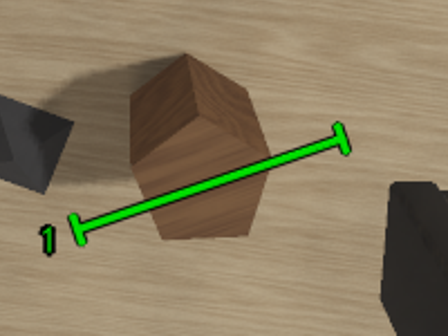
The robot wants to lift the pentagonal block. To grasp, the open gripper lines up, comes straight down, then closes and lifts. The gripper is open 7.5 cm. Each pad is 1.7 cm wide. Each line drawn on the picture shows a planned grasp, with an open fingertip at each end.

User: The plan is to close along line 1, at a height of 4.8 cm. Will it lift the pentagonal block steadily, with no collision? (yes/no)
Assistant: no
